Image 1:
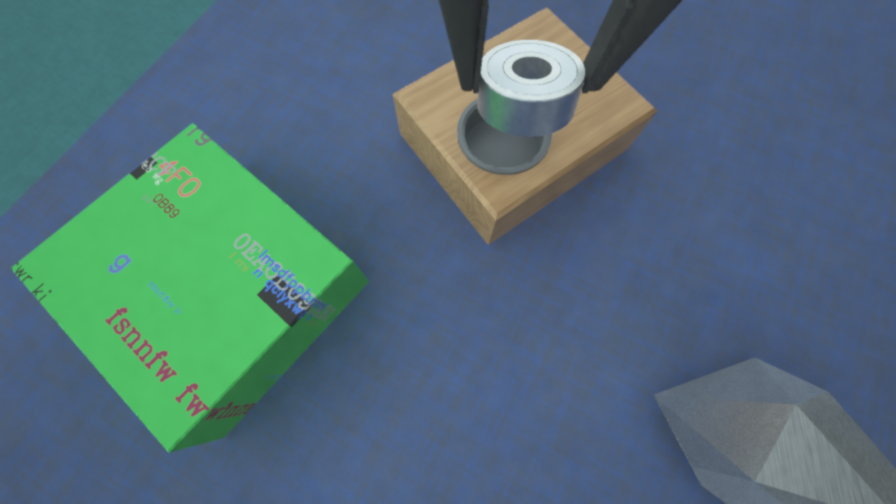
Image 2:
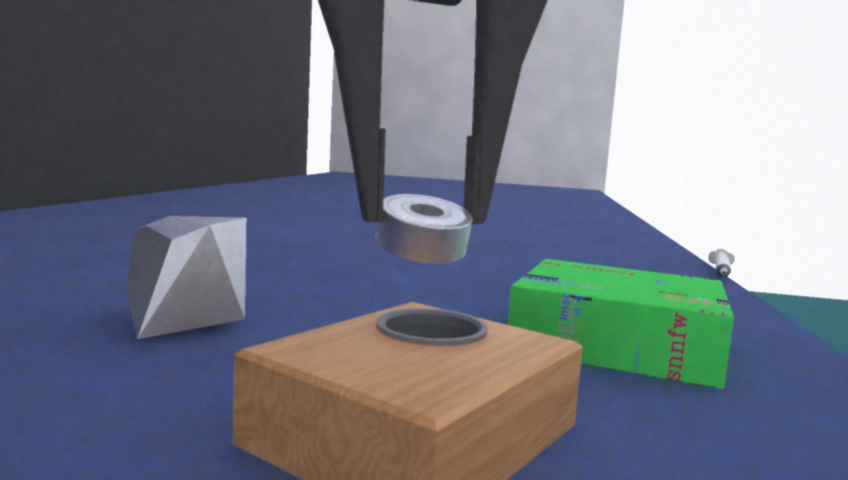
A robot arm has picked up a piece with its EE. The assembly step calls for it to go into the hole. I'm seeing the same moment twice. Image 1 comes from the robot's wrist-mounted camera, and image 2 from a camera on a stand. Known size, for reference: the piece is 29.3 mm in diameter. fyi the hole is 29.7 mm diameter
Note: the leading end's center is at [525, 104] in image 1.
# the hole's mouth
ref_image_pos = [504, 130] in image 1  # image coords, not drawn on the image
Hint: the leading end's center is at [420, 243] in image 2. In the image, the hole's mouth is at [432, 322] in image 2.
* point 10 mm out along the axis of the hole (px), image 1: [508, 112]
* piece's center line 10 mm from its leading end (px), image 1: [530, 72]
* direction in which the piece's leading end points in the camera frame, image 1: [0.03, 0.54, 0.84]
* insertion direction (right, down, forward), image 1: [0.00, 0.32, 0.95]
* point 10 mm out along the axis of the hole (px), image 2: [434, 292]
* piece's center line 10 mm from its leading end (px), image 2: [425, 214]
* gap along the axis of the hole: 23.9 mm
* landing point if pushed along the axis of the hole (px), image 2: [416, 316]
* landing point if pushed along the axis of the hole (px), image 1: [512, 149]

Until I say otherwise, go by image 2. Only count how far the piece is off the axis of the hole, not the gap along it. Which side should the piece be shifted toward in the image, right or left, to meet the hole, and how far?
Right, 5.2 mm

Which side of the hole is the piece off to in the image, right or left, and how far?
Left, 5.2 mm

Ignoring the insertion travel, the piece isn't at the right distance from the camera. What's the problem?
It's too far from the camera.

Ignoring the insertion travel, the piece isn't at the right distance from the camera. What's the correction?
Bring it closer to the camera.

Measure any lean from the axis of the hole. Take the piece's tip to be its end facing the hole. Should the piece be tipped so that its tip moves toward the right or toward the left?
Its tip should move toward the right.

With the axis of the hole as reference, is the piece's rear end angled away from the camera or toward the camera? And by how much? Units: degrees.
toward, 12.9 deg
